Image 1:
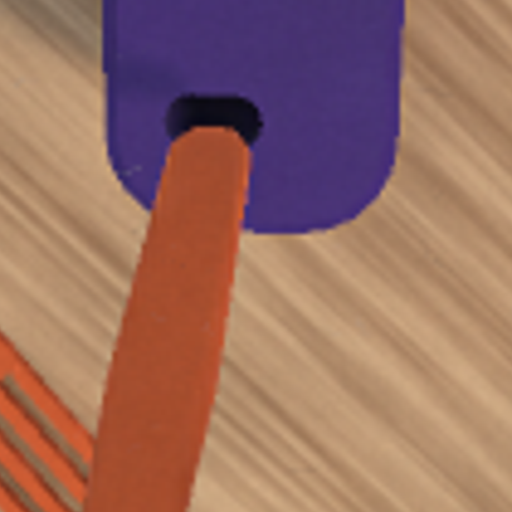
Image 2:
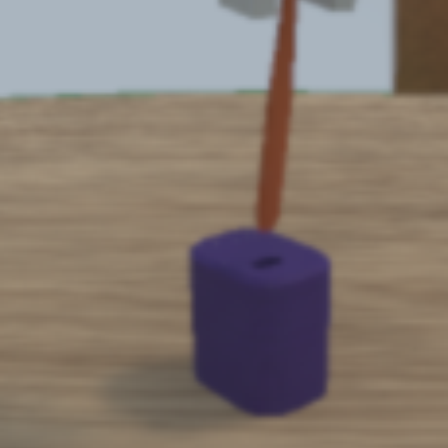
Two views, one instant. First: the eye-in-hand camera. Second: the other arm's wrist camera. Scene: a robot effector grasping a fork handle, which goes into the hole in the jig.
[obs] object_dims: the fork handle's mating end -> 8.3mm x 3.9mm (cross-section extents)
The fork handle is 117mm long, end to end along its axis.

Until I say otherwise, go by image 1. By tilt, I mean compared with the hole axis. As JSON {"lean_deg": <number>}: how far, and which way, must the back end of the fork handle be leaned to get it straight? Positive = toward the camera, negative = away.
{"lean_deg": 9.0}
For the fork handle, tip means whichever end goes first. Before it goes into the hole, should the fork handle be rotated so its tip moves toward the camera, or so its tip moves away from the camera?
It should be rotated so its tip moves away from the camera.
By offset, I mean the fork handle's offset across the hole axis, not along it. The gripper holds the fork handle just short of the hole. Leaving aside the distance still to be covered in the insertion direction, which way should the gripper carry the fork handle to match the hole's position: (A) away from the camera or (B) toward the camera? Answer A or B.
A
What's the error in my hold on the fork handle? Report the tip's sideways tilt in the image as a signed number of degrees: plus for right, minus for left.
-3.2°
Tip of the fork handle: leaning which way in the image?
Left
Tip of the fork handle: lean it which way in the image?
Right
